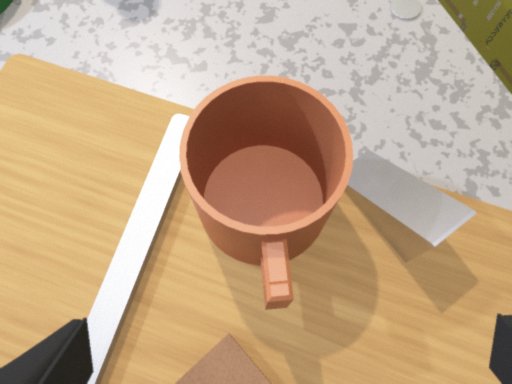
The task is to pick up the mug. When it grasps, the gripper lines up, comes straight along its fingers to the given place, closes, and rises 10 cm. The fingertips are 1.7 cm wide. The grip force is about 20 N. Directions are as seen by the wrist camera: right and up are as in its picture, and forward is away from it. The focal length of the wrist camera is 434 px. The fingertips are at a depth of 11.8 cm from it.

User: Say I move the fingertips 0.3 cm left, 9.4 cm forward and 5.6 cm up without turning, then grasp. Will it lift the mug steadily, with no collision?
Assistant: Yes.

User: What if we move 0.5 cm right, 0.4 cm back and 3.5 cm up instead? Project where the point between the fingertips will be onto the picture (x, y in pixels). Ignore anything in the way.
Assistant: [313, 215]

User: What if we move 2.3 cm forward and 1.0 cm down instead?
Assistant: [286, 349]
